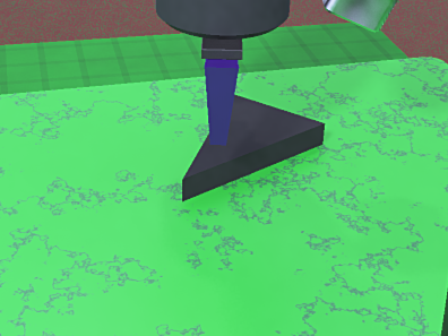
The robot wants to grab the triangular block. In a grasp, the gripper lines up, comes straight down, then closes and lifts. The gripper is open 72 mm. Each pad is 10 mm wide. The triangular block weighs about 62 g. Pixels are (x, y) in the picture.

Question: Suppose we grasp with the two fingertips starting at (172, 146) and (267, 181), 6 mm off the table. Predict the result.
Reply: It's held firmly, and lifts cleanly.
